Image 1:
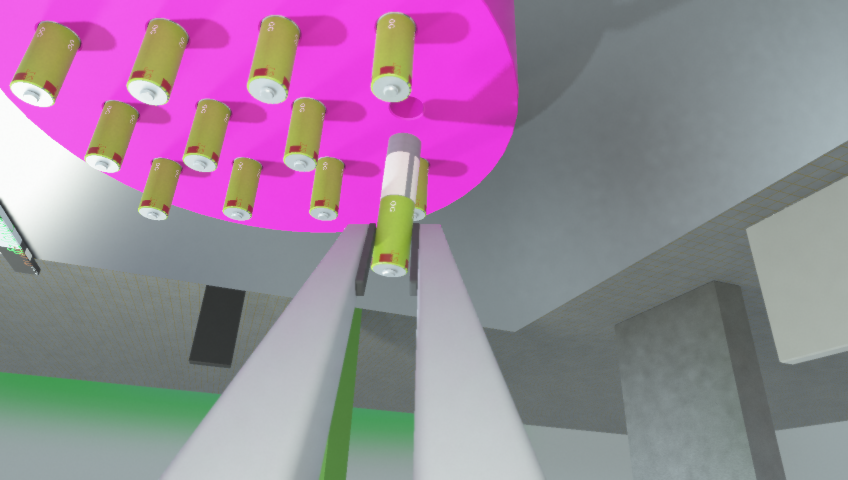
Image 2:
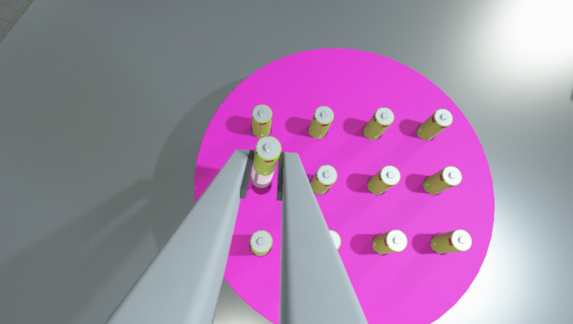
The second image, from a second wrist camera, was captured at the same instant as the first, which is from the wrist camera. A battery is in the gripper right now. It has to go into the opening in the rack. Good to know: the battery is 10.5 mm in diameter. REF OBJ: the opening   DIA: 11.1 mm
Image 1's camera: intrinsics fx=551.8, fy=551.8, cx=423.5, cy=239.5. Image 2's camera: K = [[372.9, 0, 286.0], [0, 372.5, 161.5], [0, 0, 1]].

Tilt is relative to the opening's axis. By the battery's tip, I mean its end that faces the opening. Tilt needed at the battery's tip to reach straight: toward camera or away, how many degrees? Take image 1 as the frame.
Away, 2.1°

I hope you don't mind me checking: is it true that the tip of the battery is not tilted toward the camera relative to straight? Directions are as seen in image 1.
No

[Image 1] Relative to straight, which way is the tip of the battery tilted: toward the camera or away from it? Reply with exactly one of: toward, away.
toward

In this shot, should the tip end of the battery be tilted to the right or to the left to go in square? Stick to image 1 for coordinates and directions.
It should be tilted to the left.

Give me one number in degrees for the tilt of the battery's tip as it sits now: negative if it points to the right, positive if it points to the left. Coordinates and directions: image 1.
-2.7°
